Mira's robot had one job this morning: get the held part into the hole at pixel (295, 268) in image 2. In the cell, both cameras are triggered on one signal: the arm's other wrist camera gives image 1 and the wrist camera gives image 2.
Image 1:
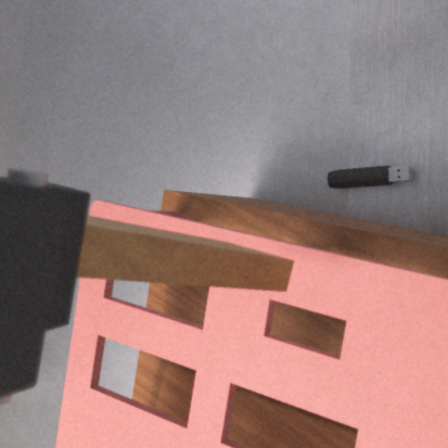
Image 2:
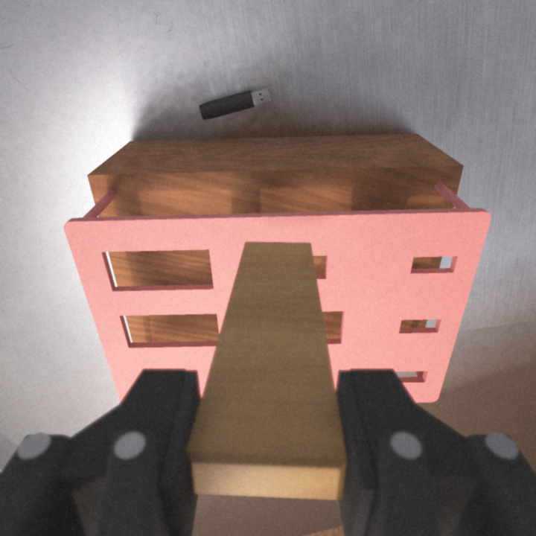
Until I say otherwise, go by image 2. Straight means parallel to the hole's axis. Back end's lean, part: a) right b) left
b
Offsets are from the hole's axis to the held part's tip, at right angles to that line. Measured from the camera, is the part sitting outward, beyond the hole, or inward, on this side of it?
Inward
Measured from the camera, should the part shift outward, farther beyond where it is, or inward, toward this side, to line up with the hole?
Outward
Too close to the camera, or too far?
Too close.
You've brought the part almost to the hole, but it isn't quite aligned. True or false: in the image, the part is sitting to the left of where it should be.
True
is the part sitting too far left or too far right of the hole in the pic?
too far left
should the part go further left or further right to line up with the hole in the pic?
further right
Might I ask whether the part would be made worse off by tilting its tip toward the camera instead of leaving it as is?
No
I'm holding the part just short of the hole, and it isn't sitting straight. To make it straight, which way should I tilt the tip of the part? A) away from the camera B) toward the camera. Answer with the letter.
B
